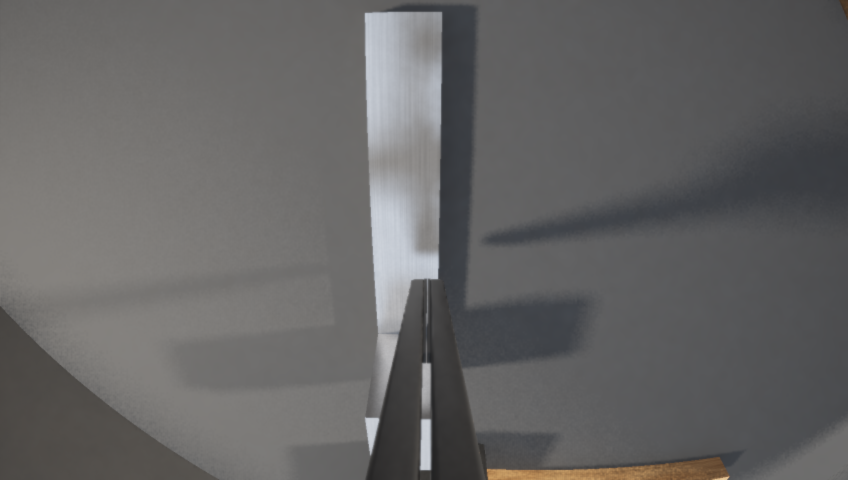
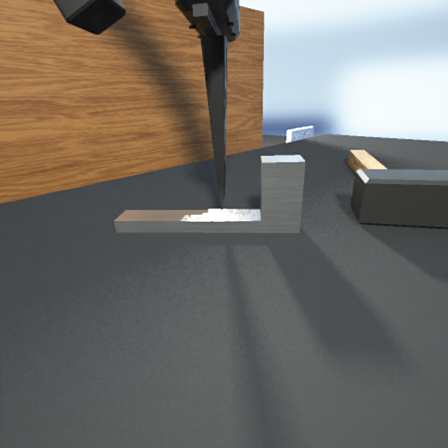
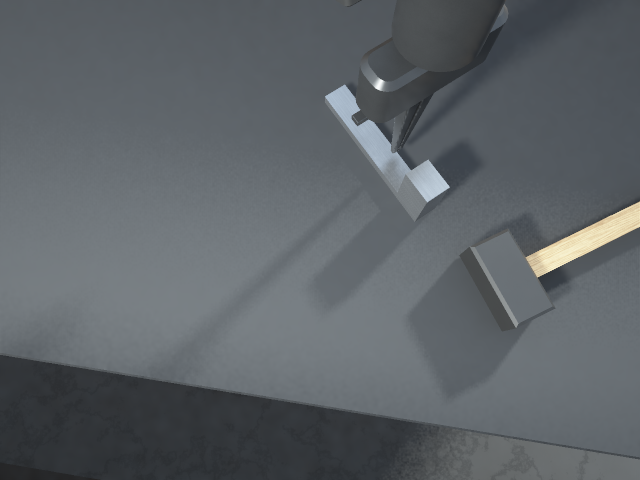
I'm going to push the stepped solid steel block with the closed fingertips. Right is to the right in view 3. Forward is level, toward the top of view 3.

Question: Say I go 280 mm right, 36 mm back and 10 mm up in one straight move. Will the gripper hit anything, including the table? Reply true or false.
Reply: false
